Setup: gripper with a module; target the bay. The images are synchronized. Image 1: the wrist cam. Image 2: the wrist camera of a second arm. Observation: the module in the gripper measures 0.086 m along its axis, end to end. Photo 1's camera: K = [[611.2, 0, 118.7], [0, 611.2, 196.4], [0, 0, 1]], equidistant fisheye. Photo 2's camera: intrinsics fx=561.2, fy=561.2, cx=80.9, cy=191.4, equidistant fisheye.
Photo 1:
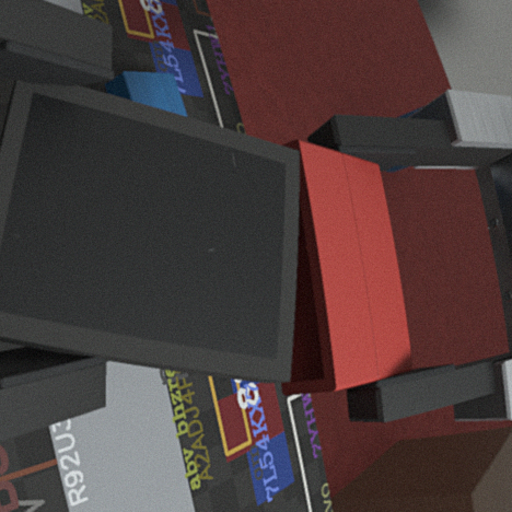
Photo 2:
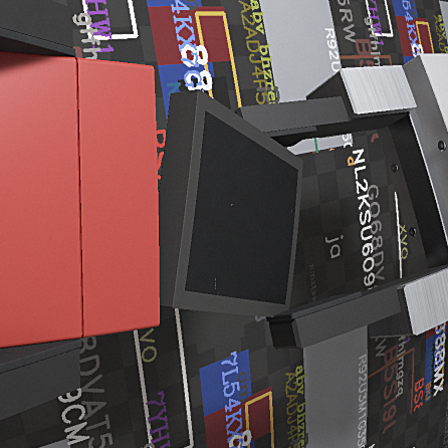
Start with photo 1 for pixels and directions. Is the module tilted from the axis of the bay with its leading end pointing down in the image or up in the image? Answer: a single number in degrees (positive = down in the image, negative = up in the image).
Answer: 8

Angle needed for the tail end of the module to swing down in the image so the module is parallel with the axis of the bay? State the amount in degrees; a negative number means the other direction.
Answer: 8

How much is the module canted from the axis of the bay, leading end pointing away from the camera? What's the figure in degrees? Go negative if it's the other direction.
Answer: -21

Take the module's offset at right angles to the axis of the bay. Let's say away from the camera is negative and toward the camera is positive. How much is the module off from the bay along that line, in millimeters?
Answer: +4 mm

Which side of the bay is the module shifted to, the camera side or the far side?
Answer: The camera side, 4 mm.

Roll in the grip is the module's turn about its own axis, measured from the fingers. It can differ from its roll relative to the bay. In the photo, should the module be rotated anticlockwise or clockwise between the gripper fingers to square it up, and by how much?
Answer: It should be rotated 17° clockwise between the fingers.

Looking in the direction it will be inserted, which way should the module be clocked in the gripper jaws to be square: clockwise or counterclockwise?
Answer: Clockwise

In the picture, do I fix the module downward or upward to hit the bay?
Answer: Fix it downward in the picture.

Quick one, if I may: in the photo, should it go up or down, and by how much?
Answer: Down, 1 mm

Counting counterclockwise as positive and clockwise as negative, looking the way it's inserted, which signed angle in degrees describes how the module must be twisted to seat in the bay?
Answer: 2°

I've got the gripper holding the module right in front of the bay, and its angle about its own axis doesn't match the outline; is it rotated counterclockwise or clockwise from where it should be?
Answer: It's rotated 2° clockwise from where it should be.
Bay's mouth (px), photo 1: [293, 267]
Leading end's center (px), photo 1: [286, 264]
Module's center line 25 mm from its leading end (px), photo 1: [209, 247]
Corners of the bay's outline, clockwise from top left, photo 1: [261, 166], [291, 153], [324, 379], [290, 382]
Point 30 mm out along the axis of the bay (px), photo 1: [226, 264]
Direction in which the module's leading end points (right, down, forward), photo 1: [0.94, 0.23, 0.25]
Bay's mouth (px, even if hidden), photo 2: [139, 196]
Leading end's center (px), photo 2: [172, 194]
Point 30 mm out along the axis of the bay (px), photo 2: [214, 194]
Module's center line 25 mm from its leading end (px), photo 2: [214, 210]
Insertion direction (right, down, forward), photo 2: [-0.89, 0.01, -0.45]
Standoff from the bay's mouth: 9 mm
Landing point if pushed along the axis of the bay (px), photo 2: [147, 195]
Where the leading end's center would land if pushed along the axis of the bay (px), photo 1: [305, 265]
